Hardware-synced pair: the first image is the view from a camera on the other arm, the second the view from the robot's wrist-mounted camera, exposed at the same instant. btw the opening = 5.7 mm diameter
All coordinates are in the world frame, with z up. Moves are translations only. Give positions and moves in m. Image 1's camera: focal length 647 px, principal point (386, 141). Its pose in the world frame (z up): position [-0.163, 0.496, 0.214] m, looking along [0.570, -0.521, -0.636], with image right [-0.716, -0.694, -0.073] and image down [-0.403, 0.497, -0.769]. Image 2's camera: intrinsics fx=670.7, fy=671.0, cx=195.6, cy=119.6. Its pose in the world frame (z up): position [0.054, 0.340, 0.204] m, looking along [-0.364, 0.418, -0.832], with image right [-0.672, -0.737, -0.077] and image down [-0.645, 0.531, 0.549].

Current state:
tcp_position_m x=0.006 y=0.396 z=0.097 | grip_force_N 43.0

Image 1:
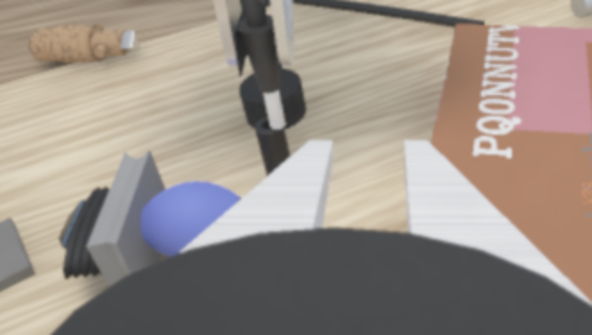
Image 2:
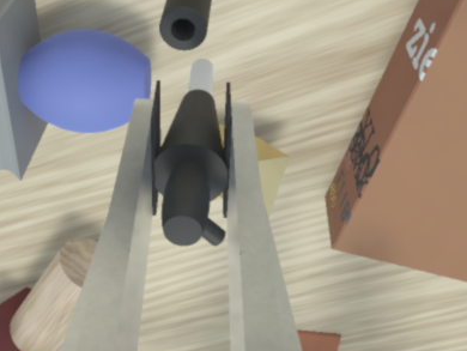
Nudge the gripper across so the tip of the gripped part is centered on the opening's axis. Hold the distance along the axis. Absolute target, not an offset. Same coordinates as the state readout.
x=0.015 y=0.395 z=0.097
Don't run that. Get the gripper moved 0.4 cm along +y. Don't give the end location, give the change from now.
x=0.000 y=0.004 z=0.000
